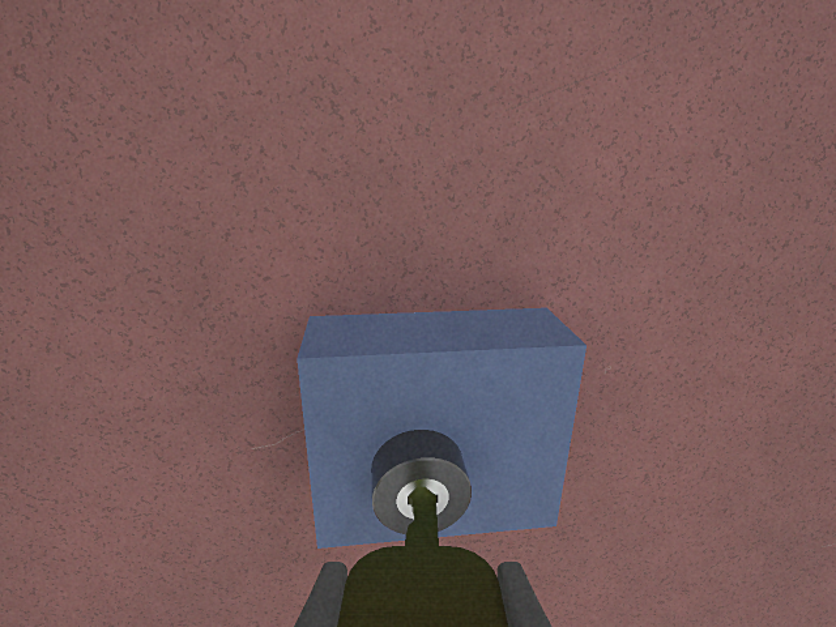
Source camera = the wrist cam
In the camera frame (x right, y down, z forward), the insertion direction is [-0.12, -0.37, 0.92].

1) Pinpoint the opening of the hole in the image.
[422, 499]

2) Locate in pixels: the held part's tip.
[421, 490]

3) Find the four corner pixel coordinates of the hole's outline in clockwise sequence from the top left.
[407, 496], [438, 493], [437, 502], [407, 505]

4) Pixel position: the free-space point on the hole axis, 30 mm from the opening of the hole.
[443, 626]

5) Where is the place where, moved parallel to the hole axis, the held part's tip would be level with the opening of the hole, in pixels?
[420, 489]

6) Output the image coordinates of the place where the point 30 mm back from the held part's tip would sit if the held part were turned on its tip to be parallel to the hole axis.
[441, 616]

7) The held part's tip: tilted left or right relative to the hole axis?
Right

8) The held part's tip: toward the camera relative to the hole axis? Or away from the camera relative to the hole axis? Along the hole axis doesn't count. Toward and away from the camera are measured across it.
Toward

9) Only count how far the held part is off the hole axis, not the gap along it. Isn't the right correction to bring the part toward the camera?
No

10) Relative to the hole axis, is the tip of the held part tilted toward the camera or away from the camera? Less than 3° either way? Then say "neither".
Away

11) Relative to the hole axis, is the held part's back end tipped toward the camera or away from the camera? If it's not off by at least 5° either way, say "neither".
Toward
